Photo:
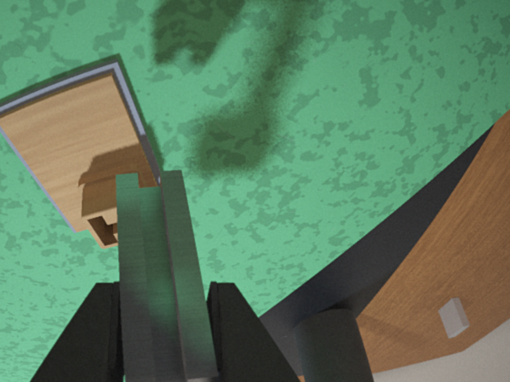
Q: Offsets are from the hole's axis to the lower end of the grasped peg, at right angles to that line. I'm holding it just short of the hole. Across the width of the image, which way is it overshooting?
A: To the right.
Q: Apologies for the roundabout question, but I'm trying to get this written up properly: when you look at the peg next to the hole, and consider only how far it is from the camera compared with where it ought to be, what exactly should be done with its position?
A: Move it farther from the camera
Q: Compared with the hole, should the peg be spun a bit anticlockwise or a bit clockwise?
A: anticlockwise
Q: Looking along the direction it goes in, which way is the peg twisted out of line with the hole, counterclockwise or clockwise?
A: It's twisted 14° clockwise out of line.
